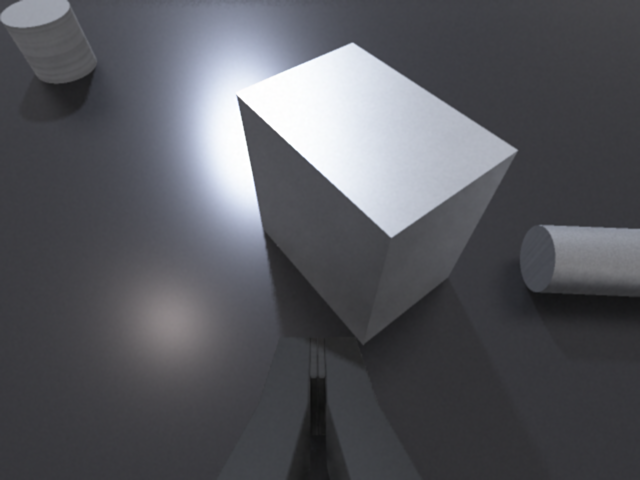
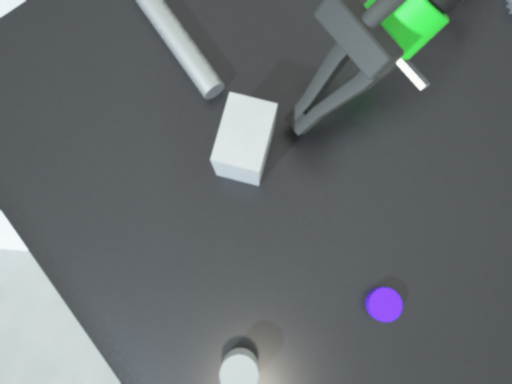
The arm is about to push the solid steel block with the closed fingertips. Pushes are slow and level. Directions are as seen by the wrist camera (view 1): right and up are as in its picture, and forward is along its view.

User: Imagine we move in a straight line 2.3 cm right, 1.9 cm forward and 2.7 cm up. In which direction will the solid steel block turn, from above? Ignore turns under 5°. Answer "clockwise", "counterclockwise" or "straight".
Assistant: counterclockwise
